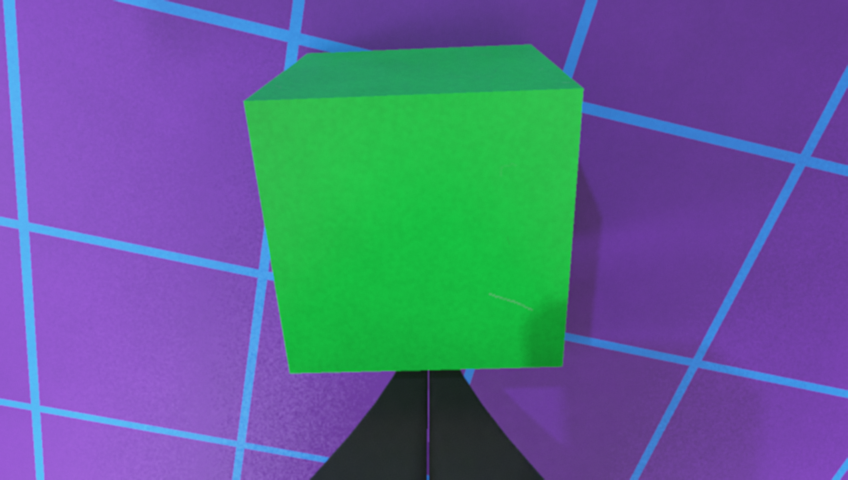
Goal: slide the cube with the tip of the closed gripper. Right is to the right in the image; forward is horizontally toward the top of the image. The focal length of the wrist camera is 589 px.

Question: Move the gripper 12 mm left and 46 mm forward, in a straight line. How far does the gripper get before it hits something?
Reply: About 10 mm
